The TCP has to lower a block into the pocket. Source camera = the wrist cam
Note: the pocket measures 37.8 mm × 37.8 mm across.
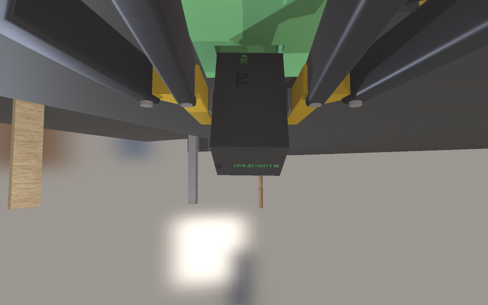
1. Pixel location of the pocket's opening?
[248, 60]

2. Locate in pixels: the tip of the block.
[249, 75]

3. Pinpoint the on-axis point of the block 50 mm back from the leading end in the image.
[248, 151]

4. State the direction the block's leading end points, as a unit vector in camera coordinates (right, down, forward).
[0.01, -0.90, 0.43]

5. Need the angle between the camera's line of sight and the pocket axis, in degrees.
66°

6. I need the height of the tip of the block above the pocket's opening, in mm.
10.7 mm

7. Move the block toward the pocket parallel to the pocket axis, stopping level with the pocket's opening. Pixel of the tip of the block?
[249, 57]

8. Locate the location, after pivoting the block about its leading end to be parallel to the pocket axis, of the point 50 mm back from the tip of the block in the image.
[250, 159]

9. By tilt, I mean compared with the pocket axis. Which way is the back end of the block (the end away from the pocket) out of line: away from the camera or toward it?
Toward it

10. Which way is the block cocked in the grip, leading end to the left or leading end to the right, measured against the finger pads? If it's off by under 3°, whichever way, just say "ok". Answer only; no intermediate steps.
ok

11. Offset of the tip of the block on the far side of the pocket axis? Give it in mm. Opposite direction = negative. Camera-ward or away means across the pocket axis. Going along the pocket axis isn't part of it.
-3.4

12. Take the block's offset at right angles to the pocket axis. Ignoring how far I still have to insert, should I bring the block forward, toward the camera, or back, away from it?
I should bring it back.

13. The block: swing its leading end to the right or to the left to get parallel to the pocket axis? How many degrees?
Left, 1°
